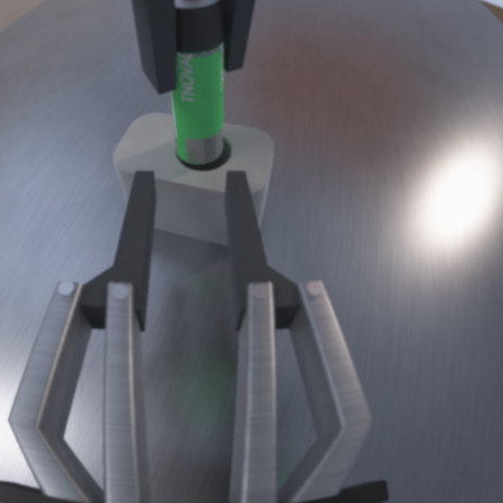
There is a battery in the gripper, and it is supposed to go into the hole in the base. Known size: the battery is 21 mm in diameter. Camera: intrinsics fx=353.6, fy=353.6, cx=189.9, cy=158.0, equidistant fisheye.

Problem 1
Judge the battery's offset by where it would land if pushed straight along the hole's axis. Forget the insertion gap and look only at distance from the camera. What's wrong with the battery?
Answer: Too far from the camera.
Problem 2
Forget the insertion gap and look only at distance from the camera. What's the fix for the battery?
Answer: Move it toward the camera.
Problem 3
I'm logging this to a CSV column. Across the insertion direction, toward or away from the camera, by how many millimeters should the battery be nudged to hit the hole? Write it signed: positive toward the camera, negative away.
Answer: 1
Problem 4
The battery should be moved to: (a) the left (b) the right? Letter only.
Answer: b
